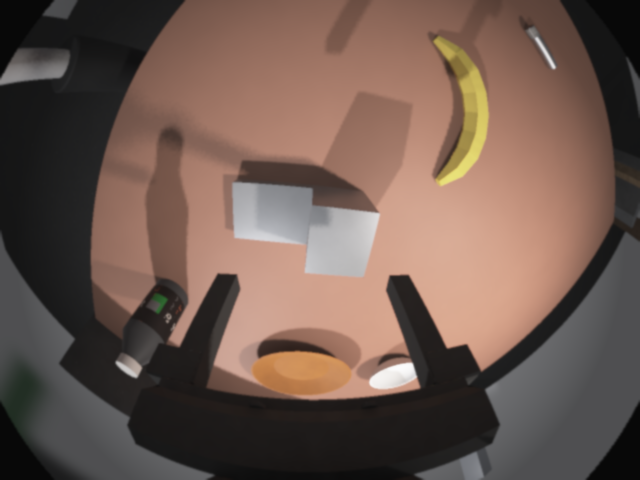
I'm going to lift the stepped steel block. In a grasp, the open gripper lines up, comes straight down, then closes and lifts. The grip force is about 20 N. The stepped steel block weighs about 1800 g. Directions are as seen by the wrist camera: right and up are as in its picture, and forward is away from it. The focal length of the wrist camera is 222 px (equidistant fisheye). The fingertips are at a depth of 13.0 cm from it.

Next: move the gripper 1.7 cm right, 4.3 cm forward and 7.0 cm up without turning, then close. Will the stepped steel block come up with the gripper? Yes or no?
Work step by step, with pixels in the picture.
Open fingertips: [279, 183] and [389, 185]
Their height above the table: 3.4 cm
Way in: clear.
Between the pads: nothing. They close 0.4 cm to the side of it.
Answer: No
